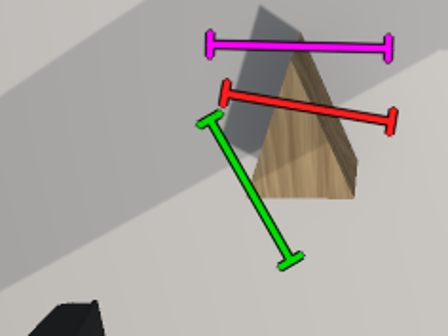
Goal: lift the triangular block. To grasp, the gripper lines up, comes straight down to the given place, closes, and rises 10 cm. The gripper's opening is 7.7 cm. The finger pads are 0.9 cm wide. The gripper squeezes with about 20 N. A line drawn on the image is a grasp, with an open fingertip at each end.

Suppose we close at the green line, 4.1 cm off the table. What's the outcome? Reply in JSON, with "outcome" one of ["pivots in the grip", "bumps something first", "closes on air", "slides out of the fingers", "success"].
{"outcome": "closes on air"}
